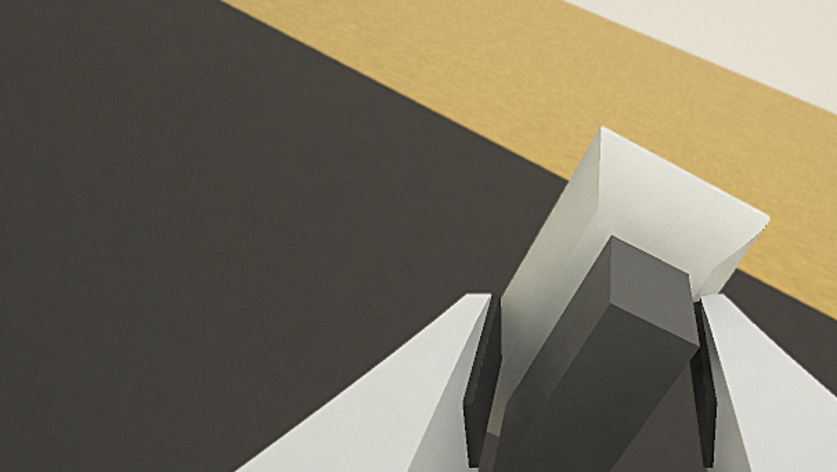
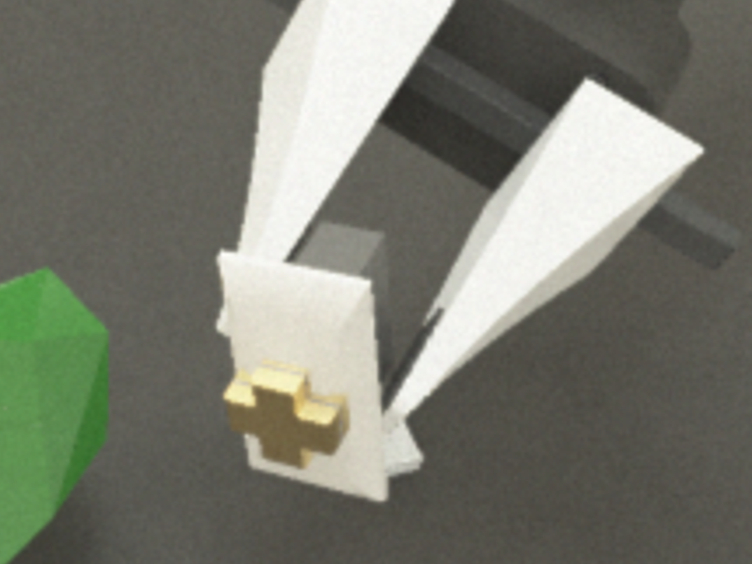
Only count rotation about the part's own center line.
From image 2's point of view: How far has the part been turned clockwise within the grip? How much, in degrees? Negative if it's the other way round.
-29
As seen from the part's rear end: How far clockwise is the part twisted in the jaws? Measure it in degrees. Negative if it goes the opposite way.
+29
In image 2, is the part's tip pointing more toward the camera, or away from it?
toward
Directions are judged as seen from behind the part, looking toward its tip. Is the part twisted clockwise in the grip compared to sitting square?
yes
